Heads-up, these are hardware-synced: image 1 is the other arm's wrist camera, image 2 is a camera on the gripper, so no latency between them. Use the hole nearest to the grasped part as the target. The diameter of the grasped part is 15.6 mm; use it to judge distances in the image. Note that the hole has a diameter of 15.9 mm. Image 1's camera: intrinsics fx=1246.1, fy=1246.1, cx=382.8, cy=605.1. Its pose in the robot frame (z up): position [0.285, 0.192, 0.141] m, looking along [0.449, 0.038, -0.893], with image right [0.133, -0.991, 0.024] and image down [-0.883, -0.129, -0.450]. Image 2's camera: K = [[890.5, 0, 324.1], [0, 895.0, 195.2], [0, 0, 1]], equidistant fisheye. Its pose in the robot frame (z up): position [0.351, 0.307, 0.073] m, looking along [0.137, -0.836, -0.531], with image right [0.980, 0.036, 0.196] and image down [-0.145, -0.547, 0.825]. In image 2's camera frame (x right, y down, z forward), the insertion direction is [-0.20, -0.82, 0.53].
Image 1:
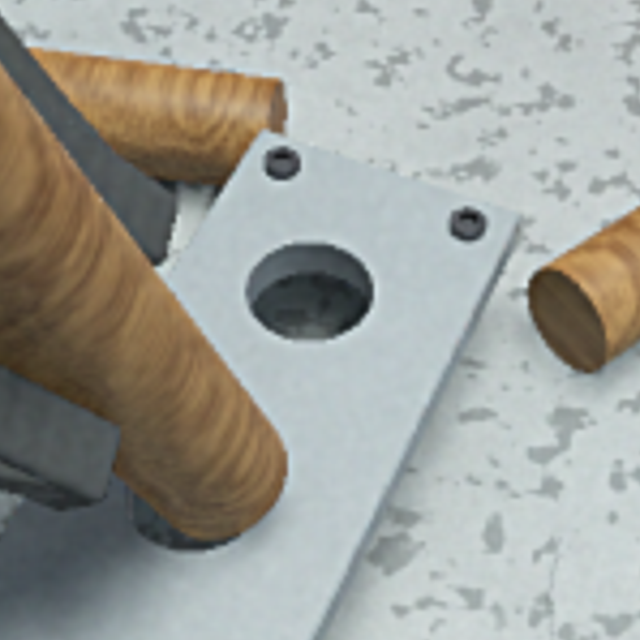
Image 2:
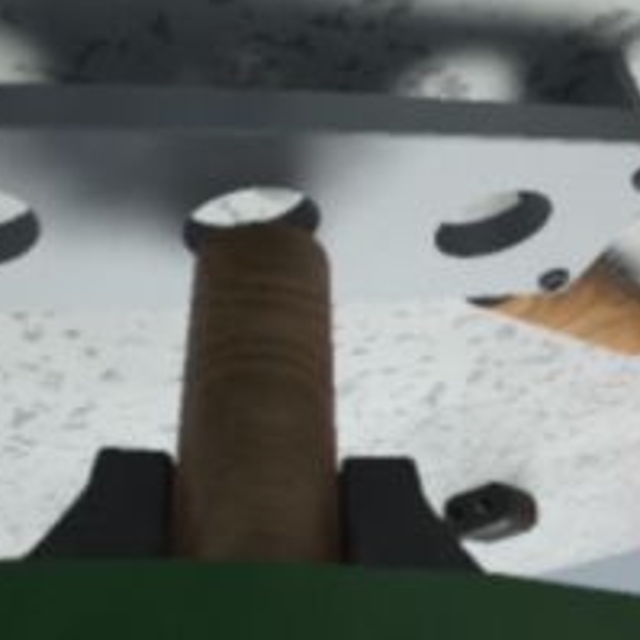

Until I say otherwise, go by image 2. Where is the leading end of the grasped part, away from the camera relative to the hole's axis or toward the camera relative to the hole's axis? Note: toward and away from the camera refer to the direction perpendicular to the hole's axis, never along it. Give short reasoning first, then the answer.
Image 2: tip at (262, 269), hole at (252, 229)
Image 1: tip at (220, 473), hole at (194, 490)
Let g be the gap along the axis, d the offset away from image 2's camera, and s the offset to the right in image 2
s ≈ 0.3 mm
In image 2 it looks 4.7 mm out along the axis: 0.86 g + 0.51 d = 4.7
In image 1 it looks 3.2 mm across the axis (right is positive): 0.95 d + 0.31 s = 3.2
Solving: g = 3.5 mm, d = 3.3 mm
So: away
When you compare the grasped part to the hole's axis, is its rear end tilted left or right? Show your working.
Tip at (262, 269)
30 mm back along its center line: (255, 506)
If it were straight, that would be at (312, 527)
The difference has a component of 49.8 px left
At about 10.36 px/mm, that's 49.8 / 10.36 = 4.8 mm
Its rear end leans asin(4.8 / 30) = 9° that way, so its tip points right
So: left
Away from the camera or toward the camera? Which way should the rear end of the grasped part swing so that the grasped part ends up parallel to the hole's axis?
away
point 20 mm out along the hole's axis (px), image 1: (172, 382)
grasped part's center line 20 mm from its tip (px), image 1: (142, 388)
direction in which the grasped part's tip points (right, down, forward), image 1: [0.25, 0.31, 0.92]
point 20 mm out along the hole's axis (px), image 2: (283, 394)
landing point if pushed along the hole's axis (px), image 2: (257, 242)
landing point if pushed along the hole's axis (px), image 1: (223, 490)
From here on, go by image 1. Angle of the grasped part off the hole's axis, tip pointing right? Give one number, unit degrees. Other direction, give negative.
+17
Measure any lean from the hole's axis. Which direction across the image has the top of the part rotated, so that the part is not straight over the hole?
Left
